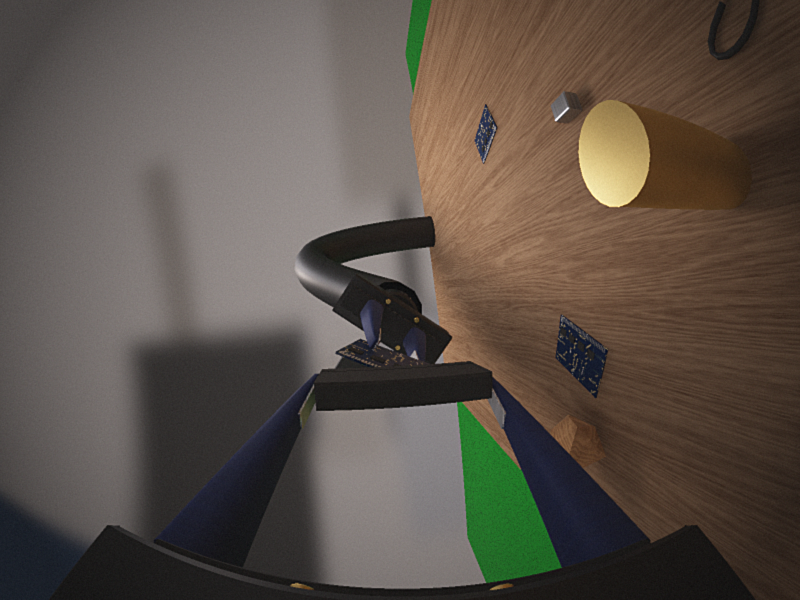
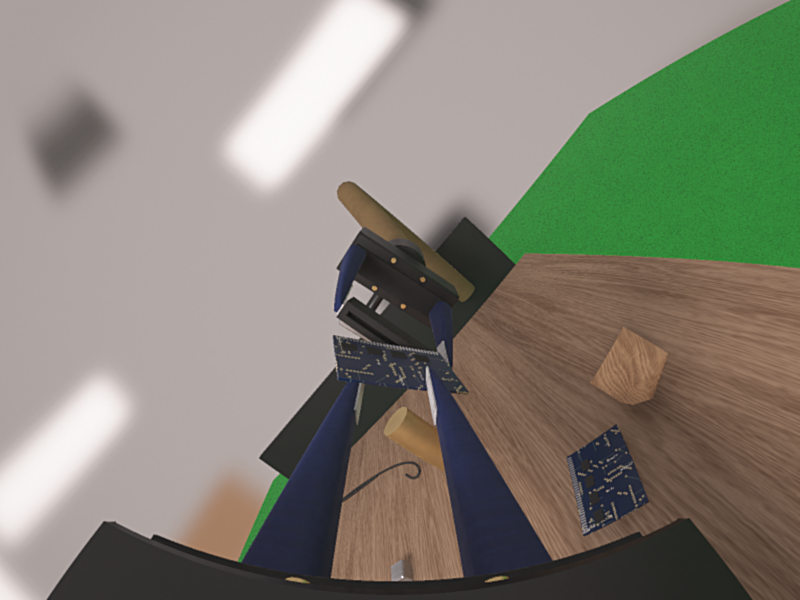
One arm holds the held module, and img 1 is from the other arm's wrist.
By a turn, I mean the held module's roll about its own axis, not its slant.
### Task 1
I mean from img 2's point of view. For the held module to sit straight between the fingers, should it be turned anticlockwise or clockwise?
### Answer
Anticlockwise

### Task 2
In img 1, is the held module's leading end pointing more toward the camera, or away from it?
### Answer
Toward

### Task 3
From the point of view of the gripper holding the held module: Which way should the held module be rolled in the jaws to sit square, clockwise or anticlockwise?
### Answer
Anticlockwise

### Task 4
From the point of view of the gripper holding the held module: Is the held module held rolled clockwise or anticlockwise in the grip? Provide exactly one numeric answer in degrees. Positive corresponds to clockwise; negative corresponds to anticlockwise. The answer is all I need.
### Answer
17

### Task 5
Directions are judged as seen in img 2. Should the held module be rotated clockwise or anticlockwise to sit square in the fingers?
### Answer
Anticlockwise
